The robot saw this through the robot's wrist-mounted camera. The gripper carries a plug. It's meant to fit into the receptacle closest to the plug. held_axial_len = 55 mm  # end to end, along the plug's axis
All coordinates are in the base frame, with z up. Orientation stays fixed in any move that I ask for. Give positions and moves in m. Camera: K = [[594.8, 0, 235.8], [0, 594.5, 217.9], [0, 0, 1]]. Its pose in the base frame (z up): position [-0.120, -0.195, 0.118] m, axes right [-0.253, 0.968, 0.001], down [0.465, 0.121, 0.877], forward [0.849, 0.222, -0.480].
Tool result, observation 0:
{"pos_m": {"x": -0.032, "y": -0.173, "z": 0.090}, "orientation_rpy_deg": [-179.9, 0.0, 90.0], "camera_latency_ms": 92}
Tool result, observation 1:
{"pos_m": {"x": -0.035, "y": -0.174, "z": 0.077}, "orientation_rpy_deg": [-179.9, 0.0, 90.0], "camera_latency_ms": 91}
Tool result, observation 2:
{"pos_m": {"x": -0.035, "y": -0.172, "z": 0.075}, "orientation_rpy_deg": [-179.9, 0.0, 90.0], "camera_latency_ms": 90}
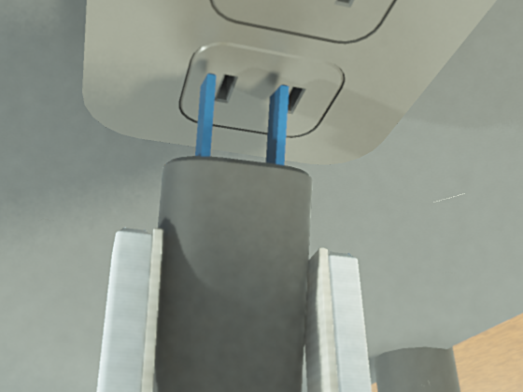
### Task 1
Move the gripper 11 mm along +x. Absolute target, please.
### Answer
{"x": -0.024, "y": -0.172, "z": 0.075}
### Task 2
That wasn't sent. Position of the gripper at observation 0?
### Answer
{"x": -0.032, "y": -0.173, "z": 0.090}
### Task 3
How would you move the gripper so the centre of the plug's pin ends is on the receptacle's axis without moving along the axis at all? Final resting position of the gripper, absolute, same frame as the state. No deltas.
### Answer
{"x": -0.030, "y": -0.168, "z": 0.075}
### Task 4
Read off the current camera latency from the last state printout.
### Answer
90 ms
